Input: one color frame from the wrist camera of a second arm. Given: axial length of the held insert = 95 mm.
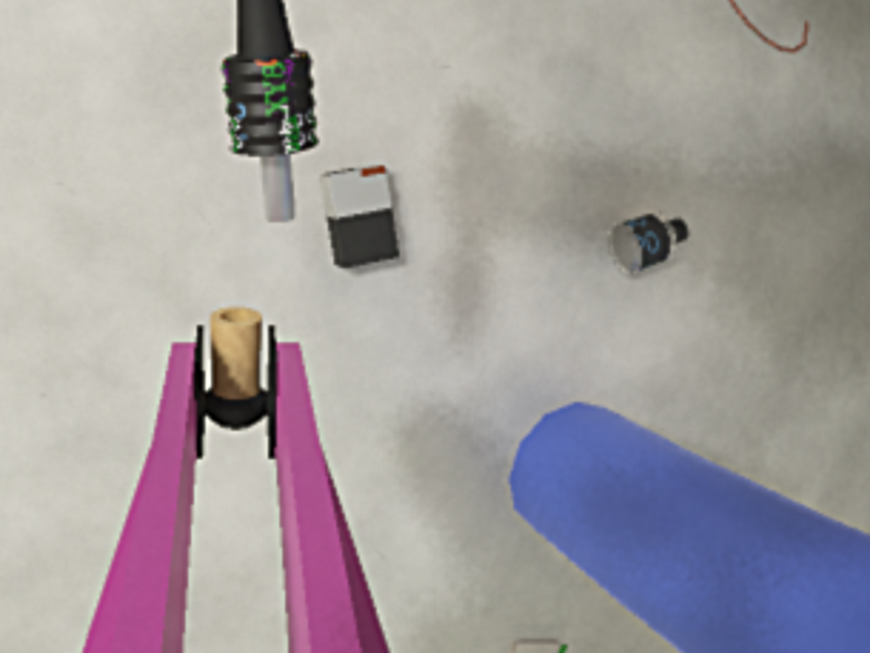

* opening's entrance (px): (235, 316)
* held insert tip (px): (280, 218)
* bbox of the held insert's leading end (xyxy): [265, 212, 295, 223]
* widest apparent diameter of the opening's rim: 31 px
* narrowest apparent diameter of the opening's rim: 12 px
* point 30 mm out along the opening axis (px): (235, 172)
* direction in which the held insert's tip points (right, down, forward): [0.10, 0.86, 0.50]
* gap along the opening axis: 20 mm
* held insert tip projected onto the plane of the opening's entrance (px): (278, 309)
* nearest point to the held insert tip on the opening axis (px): (235, 222)
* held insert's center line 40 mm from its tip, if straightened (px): (283, 18)

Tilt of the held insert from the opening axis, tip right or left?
right

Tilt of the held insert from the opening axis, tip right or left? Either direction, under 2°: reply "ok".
right

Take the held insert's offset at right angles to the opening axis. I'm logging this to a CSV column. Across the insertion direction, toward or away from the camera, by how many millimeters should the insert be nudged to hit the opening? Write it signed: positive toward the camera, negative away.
4

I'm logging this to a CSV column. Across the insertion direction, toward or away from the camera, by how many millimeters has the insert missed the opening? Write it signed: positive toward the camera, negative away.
-4

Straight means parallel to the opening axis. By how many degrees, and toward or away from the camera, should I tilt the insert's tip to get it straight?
4 degrees, toward the camera.
